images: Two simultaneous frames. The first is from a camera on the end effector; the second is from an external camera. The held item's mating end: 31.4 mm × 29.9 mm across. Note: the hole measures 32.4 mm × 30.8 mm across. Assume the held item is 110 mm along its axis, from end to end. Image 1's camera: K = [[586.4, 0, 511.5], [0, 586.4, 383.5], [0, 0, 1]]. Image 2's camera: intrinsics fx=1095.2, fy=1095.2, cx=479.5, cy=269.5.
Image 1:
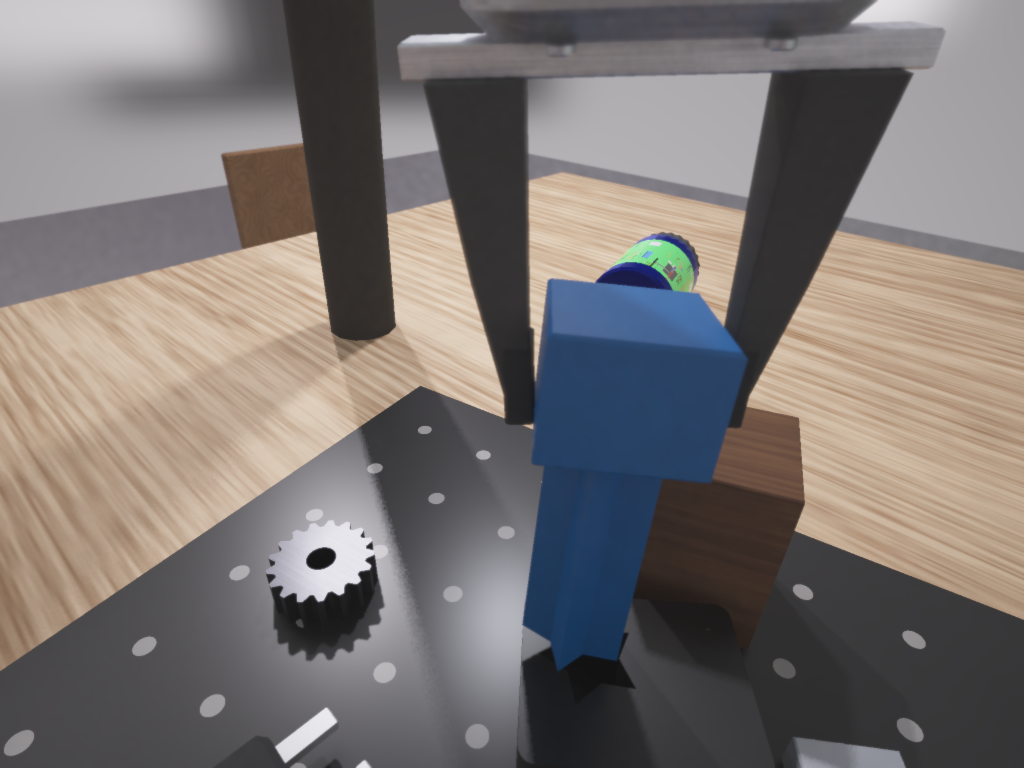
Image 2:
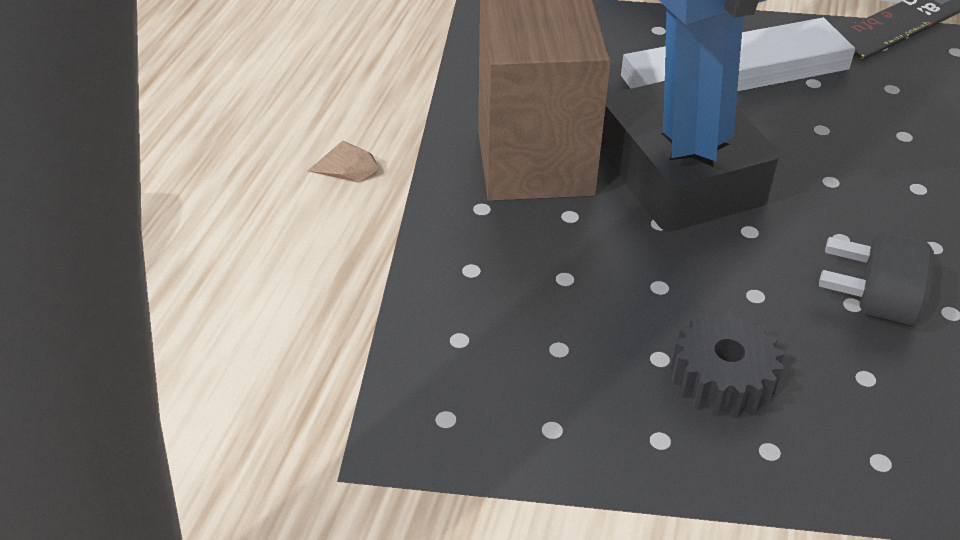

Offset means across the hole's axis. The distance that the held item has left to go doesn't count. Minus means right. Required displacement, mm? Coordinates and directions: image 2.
0.9 mm

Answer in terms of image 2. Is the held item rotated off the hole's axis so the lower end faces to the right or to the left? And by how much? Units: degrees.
6 degrees right

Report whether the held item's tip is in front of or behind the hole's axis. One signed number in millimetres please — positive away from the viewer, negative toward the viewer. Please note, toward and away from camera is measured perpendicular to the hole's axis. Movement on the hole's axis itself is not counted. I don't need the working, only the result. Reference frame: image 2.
-7.2

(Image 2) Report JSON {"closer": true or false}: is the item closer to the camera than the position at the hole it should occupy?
{"closer": true}
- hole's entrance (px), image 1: (590, 656)
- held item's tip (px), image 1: (572, 630)
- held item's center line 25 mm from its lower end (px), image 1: (583, 573)
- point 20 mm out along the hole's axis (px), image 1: (596, 617)
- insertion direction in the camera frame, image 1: [-0.03, 0.85, 0.53]
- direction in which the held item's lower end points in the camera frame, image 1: [-0.09, 0.89, 0.45]
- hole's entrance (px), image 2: (694, 145)
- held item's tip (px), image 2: (696, 141)
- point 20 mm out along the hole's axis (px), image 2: (701, 109)
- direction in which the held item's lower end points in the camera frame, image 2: [0.09, 0.72, 0.69]
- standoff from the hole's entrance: 7.9 mm
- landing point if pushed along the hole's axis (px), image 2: (694, 155)
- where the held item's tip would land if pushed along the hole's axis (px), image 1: (570, 645)
